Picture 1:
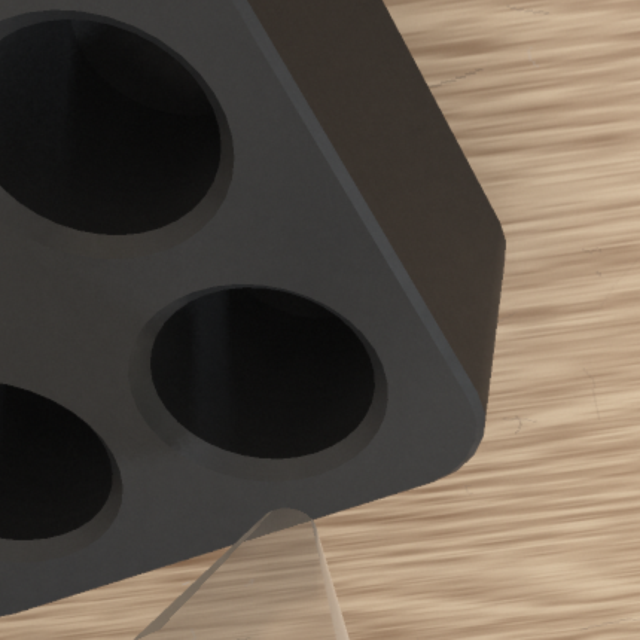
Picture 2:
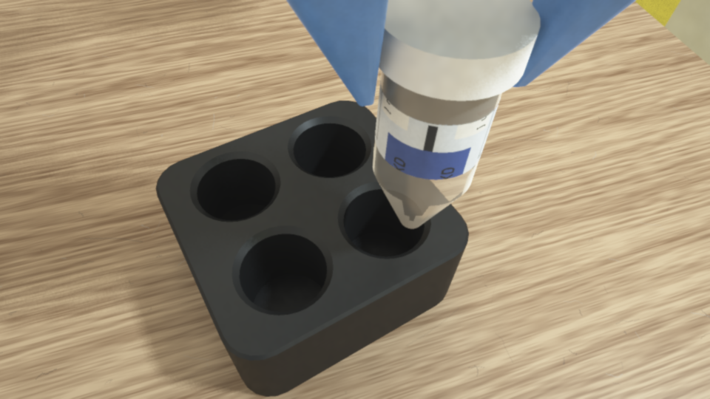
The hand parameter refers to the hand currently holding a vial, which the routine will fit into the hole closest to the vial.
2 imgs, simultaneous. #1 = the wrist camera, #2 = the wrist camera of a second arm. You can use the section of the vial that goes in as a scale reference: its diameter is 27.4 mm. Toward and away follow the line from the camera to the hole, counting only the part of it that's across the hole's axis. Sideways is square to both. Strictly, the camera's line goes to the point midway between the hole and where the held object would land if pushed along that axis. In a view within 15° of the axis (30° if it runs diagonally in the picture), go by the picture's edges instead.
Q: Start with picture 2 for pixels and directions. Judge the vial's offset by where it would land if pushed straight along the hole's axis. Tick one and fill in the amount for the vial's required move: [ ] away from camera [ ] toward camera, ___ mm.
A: Away from camera, 7.9 mm
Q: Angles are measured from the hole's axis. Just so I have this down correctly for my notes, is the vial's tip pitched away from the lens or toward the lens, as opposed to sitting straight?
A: Toward
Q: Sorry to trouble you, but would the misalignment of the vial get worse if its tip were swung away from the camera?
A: No
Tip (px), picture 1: (287, 529)
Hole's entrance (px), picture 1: (259, 387)
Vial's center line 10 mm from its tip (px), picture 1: (267, 598)
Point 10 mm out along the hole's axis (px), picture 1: (237, 445)
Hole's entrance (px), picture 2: (384, 217)
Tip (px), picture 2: (411, 219)
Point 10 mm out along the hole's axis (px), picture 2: (386, 200)
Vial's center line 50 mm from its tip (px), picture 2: (438, 92)
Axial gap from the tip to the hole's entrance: 13.2 mm
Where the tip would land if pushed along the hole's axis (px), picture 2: (406, 241)
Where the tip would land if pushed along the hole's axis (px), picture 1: (311, 448)
